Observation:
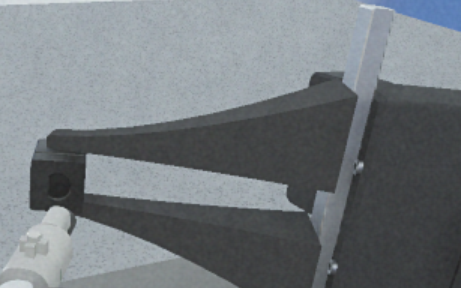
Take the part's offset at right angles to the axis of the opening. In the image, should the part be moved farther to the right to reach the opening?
No

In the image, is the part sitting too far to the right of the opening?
Yes

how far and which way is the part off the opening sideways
3.8 mm right

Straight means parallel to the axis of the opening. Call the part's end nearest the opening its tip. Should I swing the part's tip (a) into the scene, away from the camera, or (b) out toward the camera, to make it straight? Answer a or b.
a

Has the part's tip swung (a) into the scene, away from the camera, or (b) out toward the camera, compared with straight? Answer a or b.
b

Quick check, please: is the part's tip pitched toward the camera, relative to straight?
Yes

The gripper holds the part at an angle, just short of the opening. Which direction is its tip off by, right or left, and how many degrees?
Right, 12 degrees

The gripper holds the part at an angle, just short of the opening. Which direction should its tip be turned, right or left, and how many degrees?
Left, 12 degrees

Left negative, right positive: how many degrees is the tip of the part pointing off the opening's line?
12°

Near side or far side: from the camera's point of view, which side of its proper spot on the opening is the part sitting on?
Far side

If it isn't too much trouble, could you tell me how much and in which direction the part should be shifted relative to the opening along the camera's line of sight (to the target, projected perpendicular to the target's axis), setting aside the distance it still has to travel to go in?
5.7 mm toward the camera

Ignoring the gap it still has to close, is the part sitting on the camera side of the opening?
No
